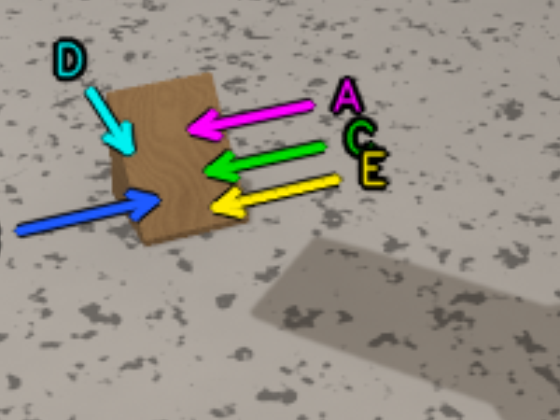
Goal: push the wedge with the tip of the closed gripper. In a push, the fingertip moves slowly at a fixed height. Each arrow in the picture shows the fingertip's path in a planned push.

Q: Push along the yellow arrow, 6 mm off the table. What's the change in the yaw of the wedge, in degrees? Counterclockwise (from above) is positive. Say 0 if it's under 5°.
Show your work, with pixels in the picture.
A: The push goes from (336, 179) to (216, 207).
In the picture, it goes mostly left.
The center of mass is at (173, 165). Projected to the push's height, it's at (173, 188).
The push's line passes below the center of mass.
Pushing left, below the center of mass, turns it clockwise.
Answer: -31
